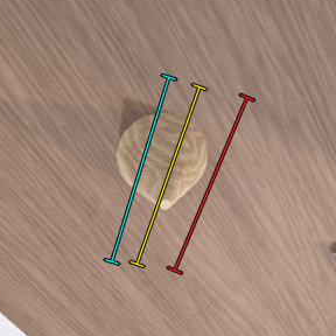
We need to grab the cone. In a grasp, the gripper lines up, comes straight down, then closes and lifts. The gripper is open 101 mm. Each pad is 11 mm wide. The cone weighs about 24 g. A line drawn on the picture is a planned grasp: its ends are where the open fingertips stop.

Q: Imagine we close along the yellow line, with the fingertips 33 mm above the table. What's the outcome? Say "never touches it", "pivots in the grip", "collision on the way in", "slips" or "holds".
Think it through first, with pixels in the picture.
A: Open fingertips: [137, 264] and [199, 87]
Way in: clear.
The fingers overlap it by 20 mm from their tips.
Width at the pads: 21 mm
Once gripped, the pads press on it about 25° from head-on.
Weight: about 24 g
Center of mass: [162, 168], 1 mm horizontally from the middle of where it's gripped
The pads can hold that.
Answer: holds
